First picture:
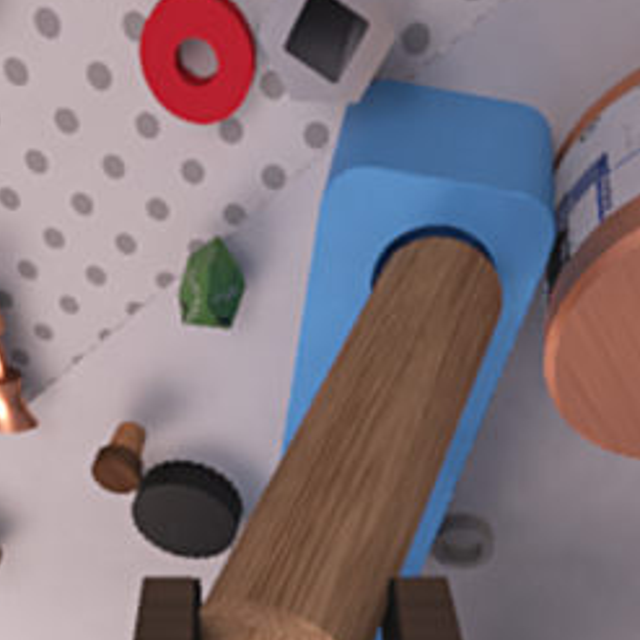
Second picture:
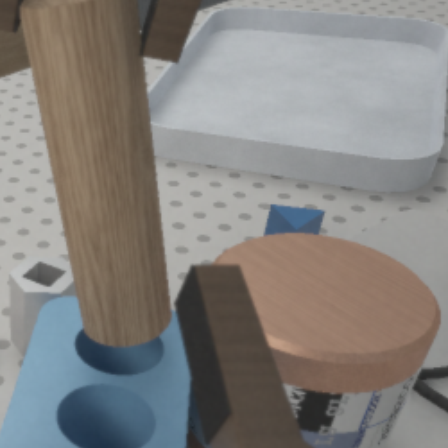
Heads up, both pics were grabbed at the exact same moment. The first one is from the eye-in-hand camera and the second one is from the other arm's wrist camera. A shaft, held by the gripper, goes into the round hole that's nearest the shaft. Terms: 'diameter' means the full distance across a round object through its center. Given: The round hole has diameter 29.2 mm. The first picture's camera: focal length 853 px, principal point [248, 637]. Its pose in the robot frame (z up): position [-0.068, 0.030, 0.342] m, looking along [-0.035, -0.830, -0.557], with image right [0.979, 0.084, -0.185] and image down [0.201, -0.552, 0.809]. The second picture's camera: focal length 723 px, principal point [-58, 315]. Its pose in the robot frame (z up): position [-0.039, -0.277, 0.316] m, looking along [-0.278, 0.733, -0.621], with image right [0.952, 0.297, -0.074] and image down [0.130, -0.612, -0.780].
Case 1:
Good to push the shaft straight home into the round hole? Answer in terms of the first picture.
No. Swing the shaft's rear end 11.3 degrees right, pivoting on its leading end. Move the shaft 1.8 mm left and 2.7 mm away from the camera. Then push it straight in.
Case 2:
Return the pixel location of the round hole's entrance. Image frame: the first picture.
[432, 284]
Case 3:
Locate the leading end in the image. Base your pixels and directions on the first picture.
[439, 298]
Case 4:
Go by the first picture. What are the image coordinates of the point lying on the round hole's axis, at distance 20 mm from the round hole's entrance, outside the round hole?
[426, 336]
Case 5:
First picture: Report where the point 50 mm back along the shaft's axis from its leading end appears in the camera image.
[373, 440]
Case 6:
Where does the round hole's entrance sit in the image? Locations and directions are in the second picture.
[118, 345]
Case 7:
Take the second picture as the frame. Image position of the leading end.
[126, 318]
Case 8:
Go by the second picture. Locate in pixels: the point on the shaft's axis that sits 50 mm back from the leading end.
[105, 184]
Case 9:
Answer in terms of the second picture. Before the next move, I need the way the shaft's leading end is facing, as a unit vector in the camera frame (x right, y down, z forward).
[0.27, 0.78, 0.57]
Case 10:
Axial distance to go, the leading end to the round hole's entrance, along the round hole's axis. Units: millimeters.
9.7 mm
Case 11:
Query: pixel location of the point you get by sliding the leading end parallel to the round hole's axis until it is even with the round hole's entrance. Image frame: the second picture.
[123, 340]
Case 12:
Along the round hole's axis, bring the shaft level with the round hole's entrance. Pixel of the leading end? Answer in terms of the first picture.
[441, 274]
